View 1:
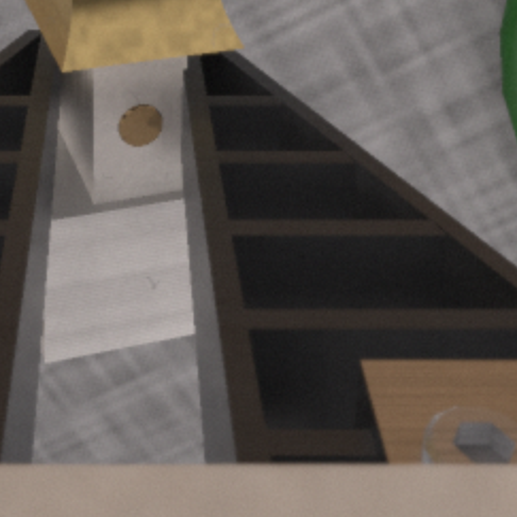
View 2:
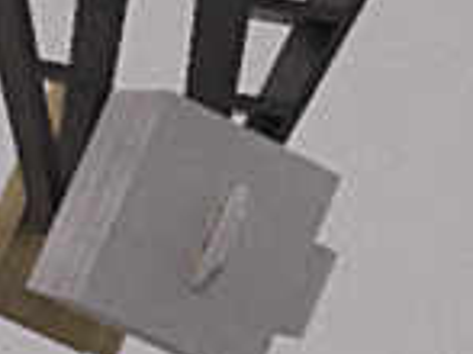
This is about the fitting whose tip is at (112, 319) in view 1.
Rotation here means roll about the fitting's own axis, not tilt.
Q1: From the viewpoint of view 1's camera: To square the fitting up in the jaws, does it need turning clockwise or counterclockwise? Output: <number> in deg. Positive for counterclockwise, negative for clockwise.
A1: -16
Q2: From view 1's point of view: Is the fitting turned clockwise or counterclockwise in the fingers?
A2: counterclockwise
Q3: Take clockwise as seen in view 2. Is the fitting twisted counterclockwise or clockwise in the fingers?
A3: clockwise
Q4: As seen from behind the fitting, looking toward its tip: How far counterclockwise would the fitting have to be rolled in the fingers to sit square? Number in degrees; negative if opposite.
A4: -16
